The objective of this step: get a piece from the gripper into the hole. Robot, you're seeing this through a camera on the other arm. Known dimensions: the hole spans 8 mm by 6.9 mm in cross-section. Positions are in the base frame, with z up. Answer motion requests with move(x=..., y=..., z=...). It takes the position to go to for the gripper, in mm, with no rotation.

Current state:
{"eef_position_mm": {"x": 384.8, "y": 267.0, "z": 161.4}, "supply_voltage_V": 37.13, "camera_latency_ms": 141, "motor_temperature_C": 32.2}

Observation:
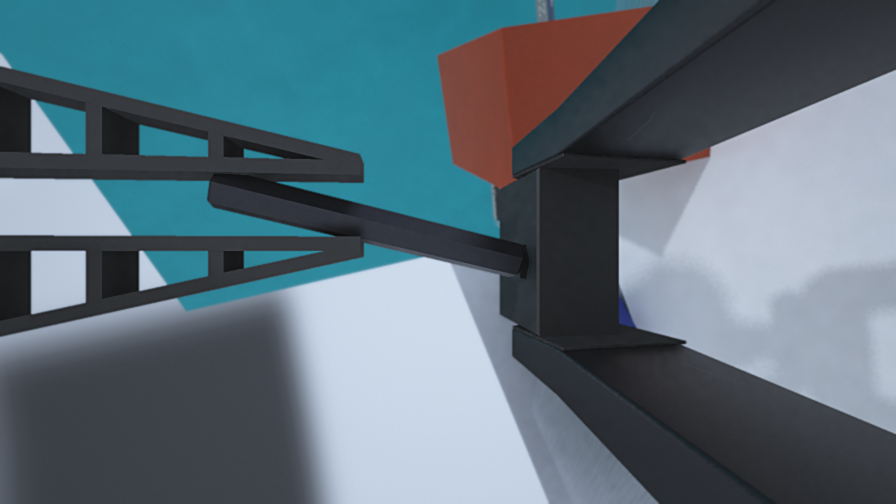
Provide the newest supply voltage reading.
37.13 V
